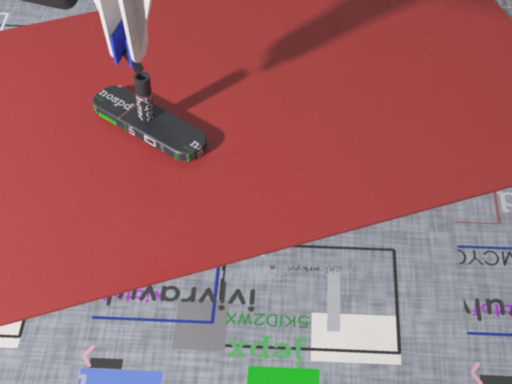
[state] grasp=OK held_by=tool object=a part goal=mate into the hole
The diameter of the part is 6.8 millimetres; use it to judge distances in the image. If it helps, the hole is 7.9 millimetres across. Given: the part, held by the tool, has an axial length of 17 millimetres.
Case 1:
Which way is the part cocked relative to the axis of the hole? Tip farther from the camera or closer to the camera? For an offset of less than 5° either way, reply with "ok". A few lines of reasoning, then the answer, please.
Tip at (140, 70)
10 mm back along its center line: (131, 58)
If it were straight, that would be at (138, 59)
The difference has a component of 2.7 px farther from the camera
At about 0.93 px/mm, that's 2.7 / 0.93 = 2.9 mm
Its rear end leans asin(2.9 / 10) = 17° that way, so its tip points closer to the camera
Answer: Closer
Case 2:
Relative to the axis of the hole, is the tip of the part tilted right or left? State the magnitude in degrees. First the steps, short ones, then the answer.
Tip at (140, 70)
10 mm back along its center line: (131, 58)
If it were straight, that would be at (138, 59)
The difference has a component of 6.8 px left
At about 1.51 px/mm, that's 6.8 / 1.51 = 4.5 mm
Its rear end leans asin(4.5 / 10) = 27° that way, so its tip points right
Answer: Right, 27°
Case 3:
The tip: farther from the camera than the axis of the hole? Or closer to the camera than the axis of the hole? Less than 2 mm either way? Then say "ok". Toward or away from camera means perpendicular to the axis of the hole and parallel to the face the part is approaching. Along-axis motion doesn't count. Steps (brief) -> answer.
Tip at (140, 70), hole at (141, 76)
Gap along the axis ≈ 11.4 mm
Pushed straight in, it lands at (141, 83)
Its miss has a component of 7.2 px closer to the camera
Scale that way ≈ 0.93 px/mm
Offset = 7.2 / 0.93 = 7.7 mm
Answer: Closer
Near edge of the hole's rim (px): (142, 80)
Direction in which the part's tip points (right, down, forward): [0.50, 0.73, 0.46]
